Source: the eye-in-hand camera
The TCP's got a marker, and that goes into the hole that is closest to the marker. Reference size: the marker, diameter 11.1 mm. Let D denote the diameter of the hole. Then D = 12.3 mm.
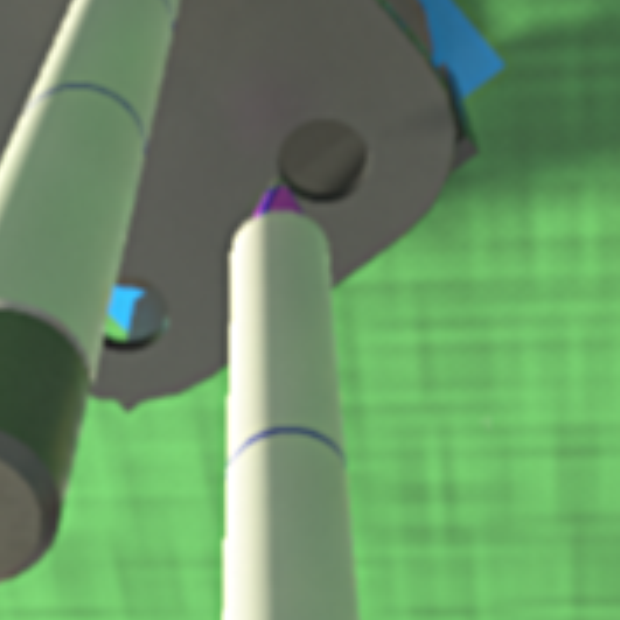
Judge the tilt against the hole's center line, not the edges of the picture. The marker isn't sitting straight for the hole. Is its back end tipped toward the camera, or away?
Away

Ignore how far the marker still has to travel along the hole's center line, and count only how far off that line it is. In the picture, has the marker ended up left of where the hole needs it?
Yes

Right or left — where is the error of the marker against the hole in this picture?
Left
